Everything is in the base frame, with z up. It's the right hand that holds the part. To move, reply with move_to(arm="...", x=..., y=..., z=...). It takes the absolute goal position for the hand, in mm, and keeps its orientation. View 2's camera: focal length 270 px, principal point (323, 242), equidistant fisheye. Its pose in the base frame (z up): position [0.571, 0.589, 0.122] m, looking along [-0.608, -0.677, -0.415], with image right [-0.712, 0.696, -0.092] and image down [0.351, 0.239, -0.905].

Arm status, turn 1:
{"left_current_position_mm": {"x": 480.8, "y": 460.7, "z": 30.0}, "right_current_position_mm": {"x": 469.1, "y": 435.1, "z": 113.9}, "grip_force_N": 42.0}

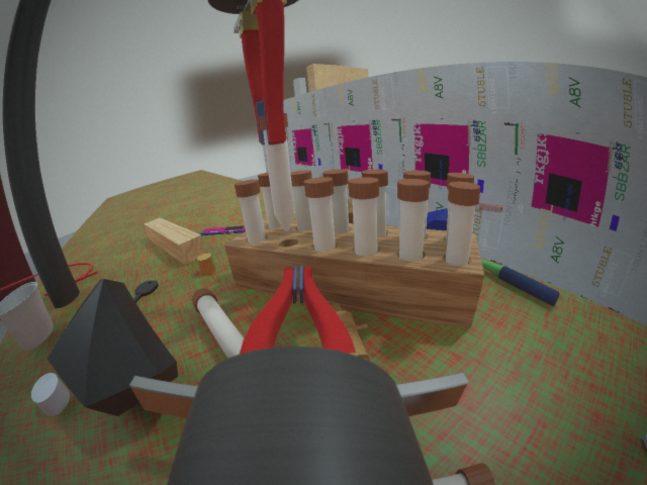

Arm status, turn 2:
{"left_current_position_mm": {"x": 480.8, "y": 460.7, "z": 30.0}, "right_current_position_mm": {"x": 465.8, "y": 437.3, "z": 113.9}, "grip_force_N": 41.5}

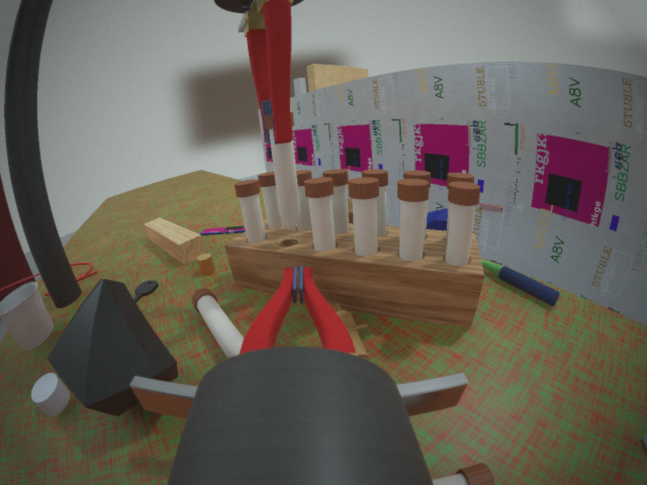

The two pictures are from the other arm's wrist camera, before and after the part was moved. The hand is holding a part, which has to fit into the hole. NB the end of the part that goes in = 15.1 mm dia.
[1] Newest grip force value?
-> 41.5 N

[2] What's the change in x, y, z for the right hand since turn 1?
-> {"x": -3.3, "y": 2.2, "z": 0.0}

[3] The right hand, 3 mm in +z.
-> move_to(arm="right", x=465.8, y=437.3, z=116.9)
